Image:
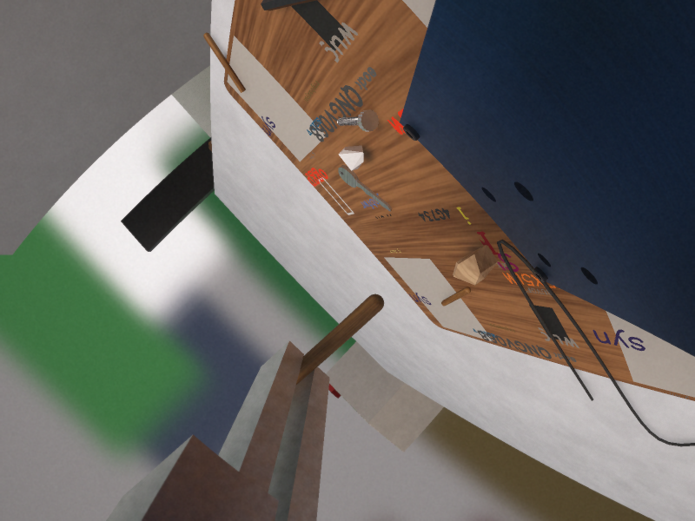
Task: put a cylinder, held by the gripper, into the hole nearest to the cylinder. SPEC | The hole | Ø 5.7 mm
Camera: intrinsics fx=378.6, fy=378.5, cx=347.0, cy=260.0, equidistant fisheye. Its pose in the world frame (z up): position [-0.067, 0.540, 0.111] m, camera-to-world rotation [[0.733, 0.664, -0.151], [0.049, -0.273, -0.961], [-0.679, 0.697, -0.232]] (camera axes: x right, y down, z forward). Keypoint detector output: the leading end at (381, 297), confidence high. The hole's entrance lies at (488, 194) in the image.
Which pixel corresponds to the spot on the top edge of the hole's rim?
(481, 187)
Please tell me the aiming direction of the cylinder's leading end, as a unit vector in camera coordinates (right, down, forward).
[0.72, -0.69, -0.12]
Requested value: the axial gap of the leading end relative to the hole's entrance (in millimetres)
42
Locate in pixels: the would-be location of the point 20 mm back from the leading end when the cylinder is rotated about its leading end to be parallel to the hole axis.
(333, 341)
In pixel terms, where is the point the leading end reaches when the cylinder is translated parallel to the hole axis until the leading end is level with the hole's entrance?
(485, 195)
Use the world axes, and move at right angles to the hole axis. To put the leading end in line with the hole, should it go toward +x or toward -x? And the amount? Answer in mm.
1 mm +x
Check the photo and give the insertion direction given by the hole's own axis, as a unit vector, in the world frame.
[0.08, 0.37, -0.93]
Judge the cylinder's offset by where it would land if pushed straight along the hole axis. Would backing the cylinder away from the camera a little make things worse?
Yes
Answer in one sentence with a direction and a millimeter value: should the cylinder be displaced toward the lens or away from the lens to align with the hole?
It should be displaced 3 mm toward the lens.
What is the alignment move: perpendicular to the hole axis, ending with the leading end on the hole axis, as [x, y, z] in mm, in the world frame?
[0.5, 3.0, 1.2]
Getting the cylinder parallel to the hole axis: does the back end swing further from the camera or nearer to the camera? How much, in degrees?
2° further
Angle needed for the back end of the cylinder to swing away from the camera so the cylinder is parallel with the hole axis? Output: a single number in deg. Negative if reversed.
2
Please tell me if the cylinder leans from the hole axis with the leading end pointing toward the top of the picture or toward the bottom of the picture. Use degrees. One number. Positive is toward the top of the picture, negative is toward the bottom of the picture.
-1
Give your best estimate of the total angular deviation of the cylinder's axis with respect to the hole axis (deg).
2
